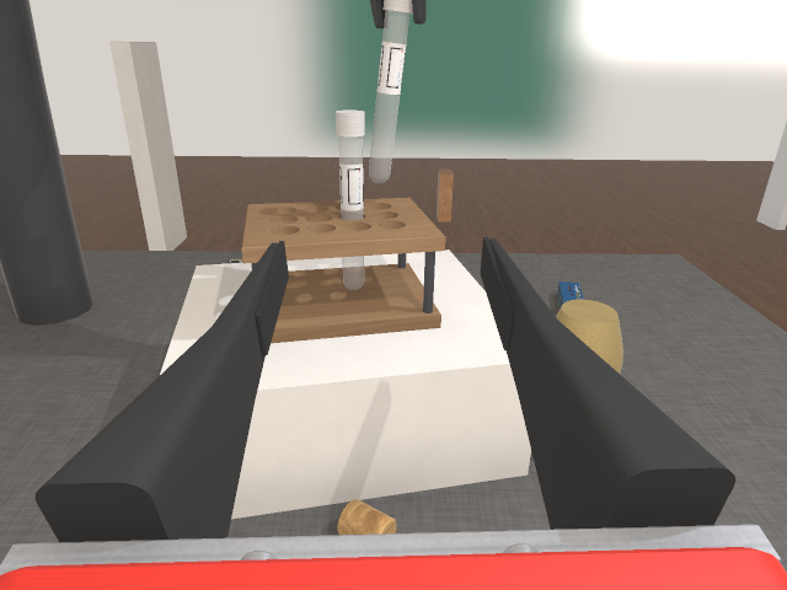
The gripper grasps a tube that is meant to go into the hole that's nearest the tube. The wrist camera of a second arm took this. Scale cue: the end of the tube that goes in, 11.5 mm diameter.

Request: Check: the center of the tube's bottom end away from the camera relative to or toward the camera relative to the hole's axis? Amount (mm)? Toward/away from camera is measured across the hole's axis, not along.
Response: Hard to tell from this view: somewhere between 9 mm toward and 2 mm away. I'd look again from closer, or from another side.
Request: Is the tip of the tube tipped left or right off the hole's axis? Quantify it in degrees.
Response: left, 7°
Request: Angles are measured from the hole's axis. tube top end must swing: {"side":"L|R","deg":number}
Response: {"side":"L","deg":7}
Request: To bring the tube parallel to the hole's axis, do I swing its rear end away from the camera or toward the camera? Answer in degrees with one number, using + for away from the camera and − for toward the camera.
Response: 2
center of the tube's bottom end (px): (378, 182)
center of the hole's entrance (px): (379, 206)
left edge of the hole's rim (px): (366, 206)
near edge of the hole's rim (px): (379, 209)
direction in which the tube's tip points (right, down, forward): [-0.12, 0.89, 0.44]
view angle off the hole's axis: 75°
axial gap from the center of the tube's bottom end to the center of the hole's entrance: 13 mm
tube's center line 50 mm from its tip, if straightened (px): (378, 82)
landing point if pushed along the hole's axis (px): (378, 206)
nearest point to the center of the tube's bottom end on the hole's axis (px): (379, 182)
